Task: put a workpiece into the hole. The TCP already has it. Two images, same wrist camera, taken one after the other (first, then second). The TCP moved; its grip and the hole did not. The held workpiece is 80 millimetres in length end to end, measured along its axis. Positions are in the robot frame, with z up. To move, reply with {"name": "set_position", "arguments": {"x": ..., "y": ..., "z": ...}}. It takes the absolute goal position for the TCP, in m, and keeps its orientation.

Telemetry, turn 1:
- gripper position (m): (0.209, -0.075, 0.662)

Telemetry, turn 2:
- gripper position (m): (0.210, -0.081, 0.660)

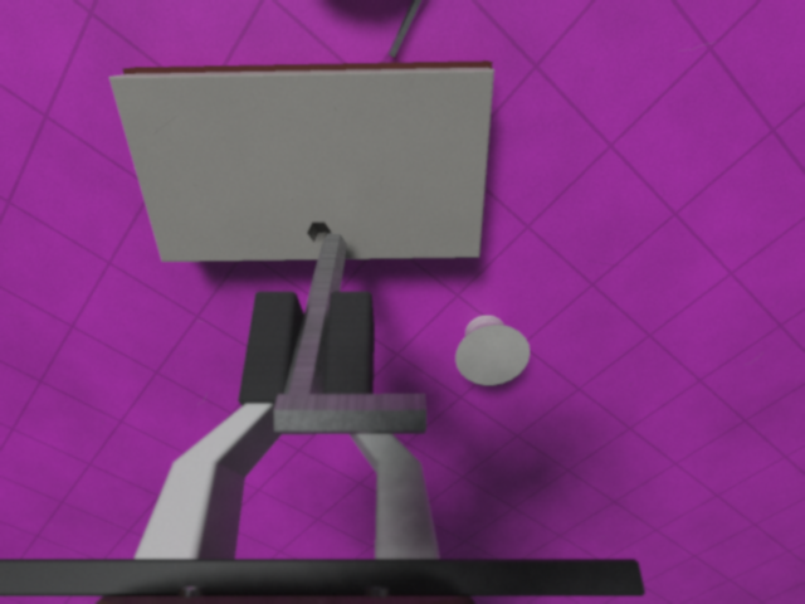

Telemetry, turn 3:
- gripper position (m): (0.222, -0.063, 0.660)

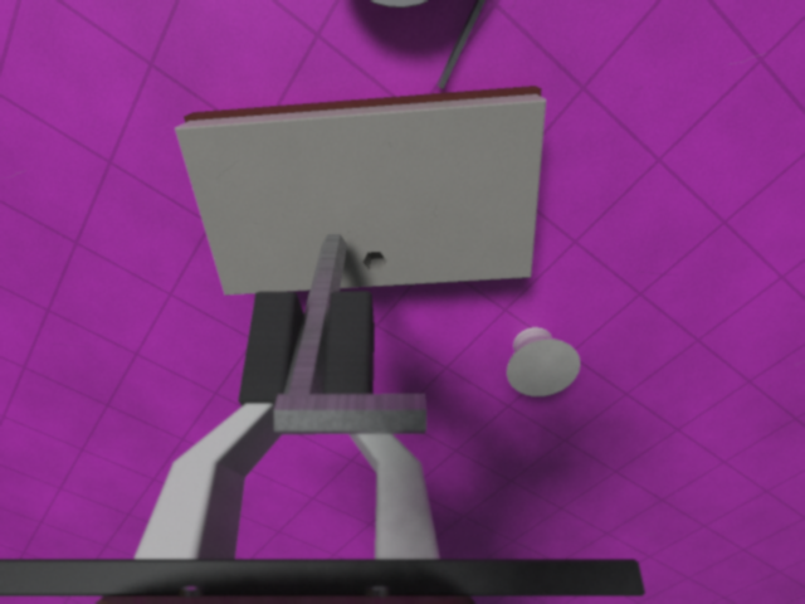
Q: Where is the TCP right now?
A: (0.222, -0.063, 0.660)

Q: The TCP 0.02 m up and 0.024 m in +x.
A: {"name": "set_position", "arguments": {"x": 0.246, "y": -0.063, "z": 0.680}}
